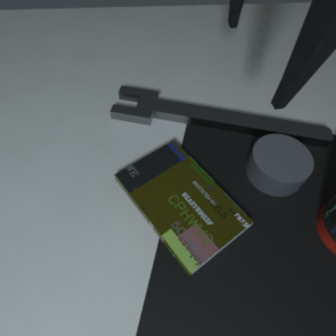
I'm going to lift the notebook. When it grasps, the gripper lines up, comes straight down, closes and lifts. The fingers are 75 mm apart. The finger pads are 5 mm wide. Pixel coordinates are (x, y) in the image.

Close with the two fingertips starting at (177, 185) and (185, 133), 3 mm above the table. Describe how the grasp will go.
A finger hits the notebook on the way in.
